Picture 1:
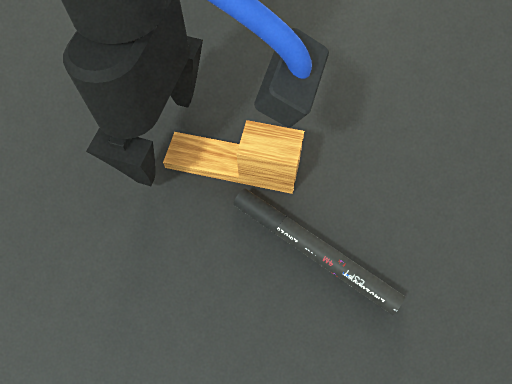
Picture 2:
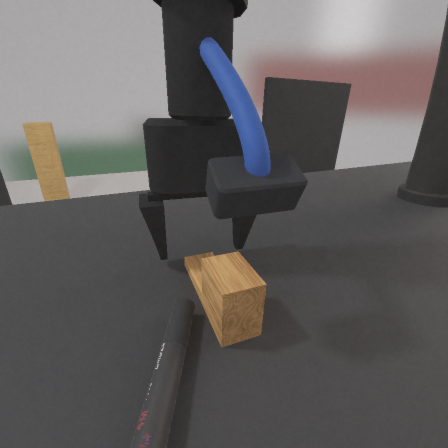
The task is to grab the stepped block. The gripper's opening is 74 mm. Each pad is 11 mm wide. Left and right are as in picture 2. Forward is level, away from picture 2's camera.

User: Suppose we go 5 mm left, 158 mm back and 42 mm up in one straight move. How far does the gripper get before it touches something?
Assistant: About 70 mm
